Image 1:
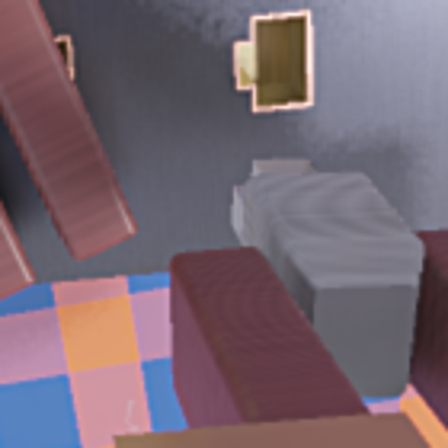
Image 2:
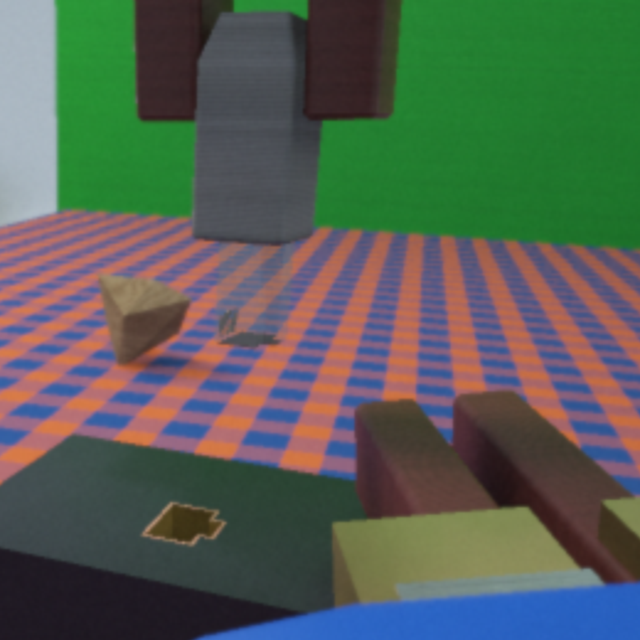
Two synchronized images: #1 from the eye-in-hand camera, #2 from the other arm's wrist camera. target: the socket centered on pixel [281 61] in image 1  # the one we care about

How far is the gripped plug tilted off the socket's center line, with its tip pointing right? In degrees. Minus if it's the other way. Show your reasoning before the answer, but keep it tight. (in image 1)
Tip at [276, 203]
30 mm back along its center line: [329, 290]
If it were straight, that would be at [323, 282]
The difference has a component of 7.2 px right
At about 9.56 px/mm, that's 7.2 / 9.56 = 0.8 mm
Its back end leans asin(0.8 / 30) = 2° that way, so its tip points left
Answer: -2
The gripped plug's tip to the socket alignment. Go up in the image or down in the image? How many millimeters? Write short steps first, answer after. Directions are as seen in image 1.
Tip at [276, 203], socket at [281, 61]
Gap along the axis ≈ 27.0 mm
Pushed straight in, it lands at [245, 150]
Its miss has a component of 89.6 px down in the image
Scale that way ≈ 7.03 px/mm
Offset = 89.6 / 7.03 = 12.7 mm
Answer: up, 12.7 mm
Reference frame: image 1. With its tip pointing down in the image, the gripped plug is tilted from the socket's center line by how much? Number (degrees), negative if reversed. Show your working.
Tip at [276, 203]
30 mm back along its center line: [329, 290]
If it were straight, that would be at [323, 282]
The difference has a component of 8.2 px down in the image
At about 8.96 px/mm, that's 8.2 / 8.96 = 0.9 mm
Its back end leans asin(0.9 / 30) = 2° that way, so its tip points up in the image
Answer: -2
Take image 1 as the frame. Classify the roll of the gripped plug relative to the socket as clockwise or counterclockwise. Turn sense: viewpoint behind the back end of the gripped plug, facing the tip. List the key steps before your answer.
Across its tip, its midline runs from [241, 204] to [311, 201]
Matched to the socket, that would run from [241, 206] to [311, 199]
So it's rolled about 4° clockwise
Answer: clockwise
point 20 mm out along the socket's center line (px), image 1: [307, 90]
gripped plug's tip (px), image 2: [247, 339]
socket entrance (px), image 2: [181, 523]
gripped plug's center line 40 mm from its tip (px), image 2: [265, 50]
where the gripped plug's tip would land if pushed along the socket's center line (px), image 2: [235, 500]
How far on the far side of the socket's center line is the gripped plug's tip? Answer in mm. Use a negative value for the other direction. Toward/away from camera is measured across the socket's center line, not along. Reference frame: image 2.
10.2
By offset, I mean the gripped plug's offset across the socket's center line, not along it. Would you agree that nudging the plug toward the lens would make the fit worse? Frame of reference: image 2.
No
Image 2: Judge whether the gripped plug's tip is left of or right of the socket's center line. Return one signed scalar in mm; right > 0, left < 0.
8.5
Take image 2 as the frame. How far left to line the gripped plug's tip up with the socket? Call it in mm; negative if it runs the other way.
8.5
